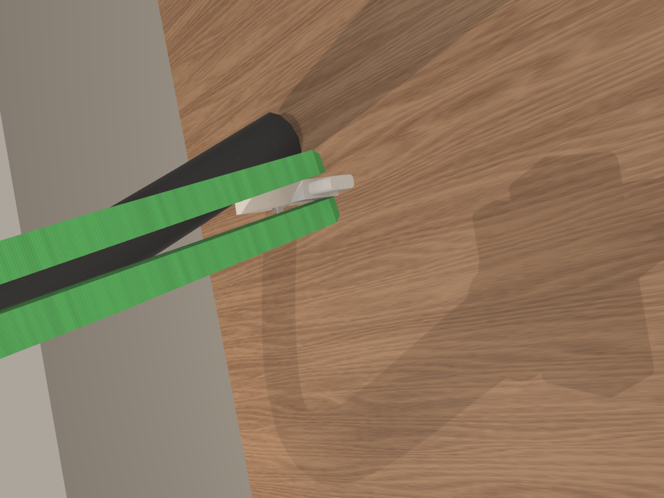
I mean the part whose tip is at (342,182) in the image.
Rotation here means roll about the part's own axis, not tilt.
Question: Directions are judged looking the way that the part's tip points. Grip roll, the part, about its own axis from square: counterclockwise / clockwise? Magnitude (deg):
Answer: 12 degrees counterclockwise
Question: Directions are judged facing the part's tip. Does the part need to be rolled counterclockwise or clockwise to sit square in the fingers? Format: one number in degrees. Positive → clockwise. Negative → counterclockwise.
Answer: -12
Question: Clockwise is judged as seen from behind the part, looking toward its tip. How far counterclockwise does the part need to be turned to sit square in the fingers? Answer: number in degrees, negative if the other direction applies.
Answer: -12
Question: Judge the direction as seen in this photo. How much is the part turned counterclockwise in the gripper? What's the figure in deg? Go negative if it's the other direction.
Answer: -12
